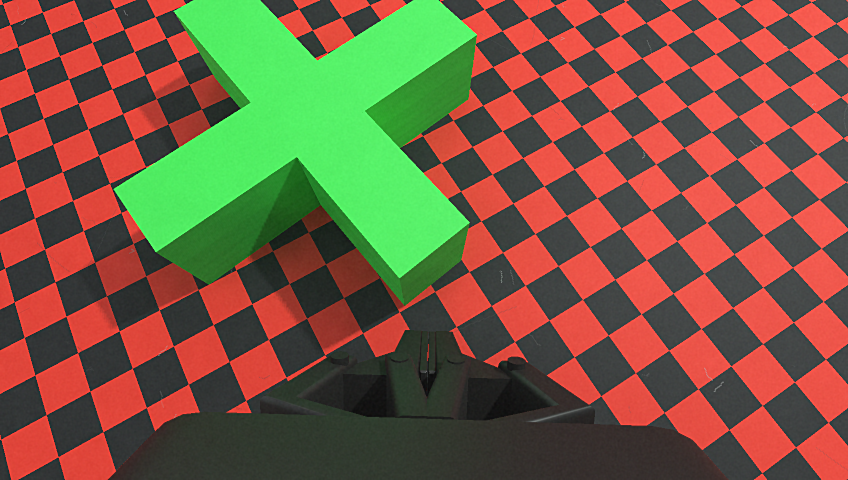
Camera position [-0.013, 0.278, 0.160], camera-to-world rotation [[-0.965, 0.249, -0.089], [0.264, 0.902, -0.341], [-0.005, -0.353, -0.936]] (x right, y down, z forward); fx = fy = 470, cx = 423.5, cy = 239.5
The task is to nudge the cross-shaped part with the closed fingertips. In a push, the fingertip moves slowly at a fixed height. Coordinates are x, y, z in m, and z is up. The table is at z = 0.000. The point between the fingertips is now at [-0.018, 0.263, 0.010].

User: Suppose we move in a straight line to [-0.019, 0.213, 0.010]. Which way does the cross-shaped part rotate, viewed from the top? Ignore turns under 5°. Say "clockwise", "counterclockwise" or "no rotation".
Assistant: counterclockwise
